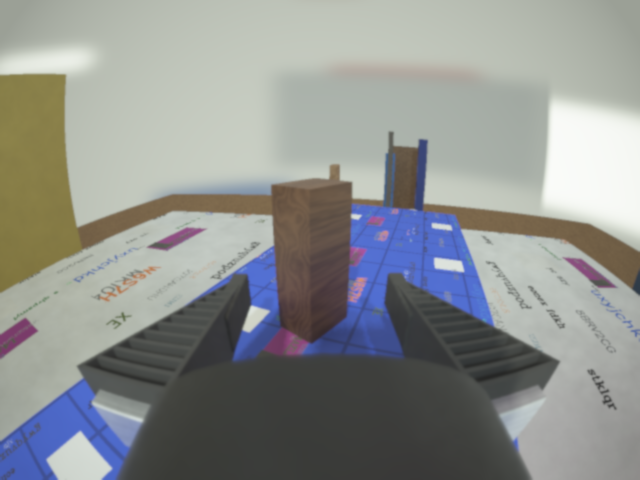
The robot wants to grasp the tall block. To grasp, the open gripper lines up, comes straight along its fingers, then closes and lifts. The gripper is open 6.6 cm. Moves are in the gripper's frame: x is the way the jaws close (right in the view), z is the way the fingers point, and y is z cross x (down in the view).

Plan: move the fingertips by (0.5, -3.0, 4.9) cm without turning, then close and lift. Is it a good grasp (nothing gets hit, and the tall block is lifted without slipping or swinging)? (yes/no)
yes

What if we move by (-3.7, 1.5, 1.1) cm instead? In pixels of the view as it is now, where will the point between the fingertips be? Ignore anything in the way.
(250, 303)

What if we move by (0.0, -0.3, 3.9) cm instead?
(316, 252)

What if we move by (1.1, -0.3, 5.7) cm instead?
(333, 243)

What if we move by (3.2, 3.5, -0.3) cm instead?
(376, 346)
